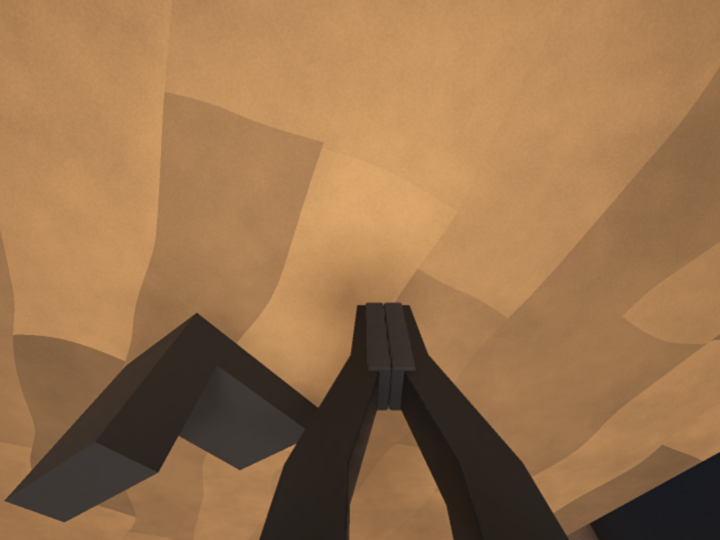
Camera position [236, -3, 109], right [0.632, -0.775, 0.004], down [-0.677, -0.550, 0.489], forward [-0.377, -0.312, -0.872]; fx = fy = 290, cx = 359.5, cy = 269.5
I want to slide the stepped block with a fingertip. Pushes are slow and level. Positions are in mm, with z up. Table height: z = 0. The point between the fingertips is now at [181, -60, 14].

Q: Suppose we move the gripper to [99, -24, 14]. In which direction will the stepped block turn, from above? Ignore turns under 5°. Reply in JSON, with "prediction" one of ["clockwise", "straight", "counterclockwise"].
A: {"prediction": "straight"}

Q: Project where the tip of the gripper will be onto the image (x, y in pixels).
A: [215, 387]

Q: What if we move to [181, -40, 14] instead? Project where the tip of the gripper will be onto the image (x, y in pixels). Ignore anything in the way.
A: [344, 296]
